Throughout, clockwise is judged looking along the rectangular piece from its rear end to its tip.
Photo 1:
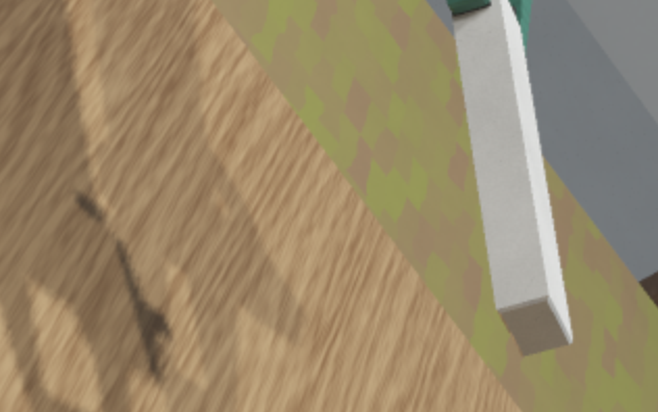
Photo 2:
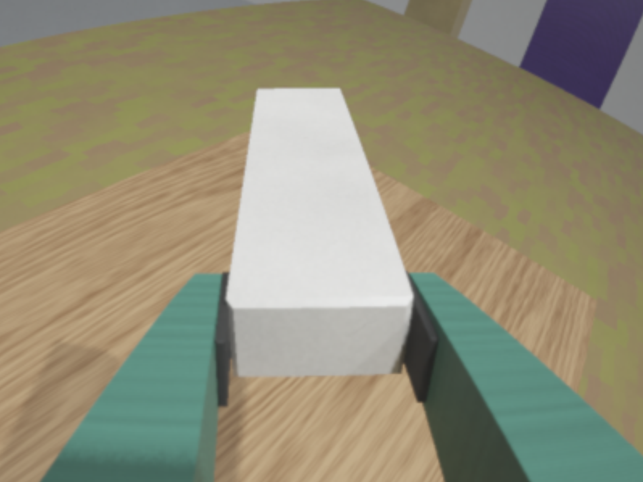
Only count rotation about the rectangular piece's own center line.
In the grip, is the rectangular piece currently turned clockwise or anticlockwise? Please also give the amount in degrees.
Anticlockwise, 2°
